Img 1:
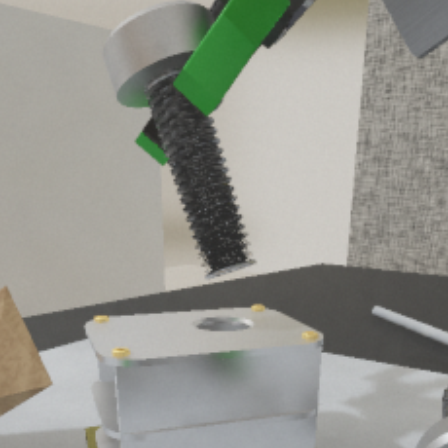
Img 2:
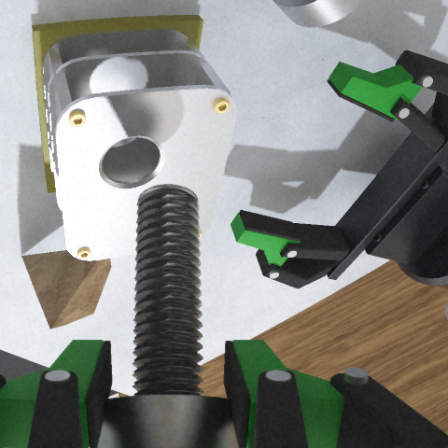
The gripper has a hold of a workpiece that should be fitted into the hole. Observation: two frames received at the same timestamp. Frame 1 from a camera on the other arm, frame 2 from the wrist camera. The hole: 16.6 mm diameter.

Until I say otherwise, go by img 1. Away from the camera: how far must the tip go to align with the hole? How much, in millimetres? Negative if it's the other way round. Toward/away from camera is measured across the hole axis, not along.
5.0
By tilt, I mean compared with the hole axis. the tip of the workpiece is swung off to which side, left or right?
right
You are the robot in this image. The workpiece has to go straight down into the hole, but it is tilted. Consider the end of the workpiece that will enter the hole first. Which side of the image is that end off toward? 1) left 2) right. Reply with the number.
2
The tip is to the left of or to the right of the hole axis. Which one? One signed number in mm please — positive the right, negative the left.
2.3
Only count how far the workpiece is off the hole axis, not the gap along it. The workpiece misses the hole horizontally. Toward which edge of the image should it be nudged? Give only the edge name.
left
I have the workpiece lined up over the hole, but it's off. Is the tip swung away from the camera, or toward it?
Toward the camera.
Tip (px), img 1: [231, 271]
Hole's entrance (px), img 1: [223, 323]
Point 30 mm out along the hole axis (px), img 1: [223, 219]
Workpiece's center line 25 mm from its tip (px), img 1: [203, 182]
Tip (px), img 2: [167, 199]
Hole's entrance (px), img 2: [132, 163]
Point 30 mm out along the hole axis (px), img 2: [162, 244]
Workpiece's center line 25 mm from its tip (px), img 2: [167, 291]
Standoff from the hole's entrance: 16.1 mm
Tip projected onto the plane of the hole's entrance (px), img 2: [151, 159]
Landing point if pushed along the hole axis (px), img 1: [230, 327]
